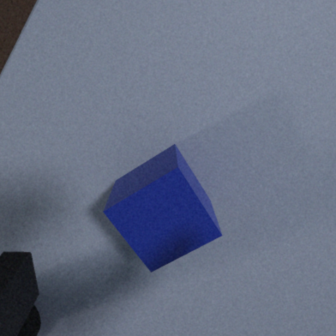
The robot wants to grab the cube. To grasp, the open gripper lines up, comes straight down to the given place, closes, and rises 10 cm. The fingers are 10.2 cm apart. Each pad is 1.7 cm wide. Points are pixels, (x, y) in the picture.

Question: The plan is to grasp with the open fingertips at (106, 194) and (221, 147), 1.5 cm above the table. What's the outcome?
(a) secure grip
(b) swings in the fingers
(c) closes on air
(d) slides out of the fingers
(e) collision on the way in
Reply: a
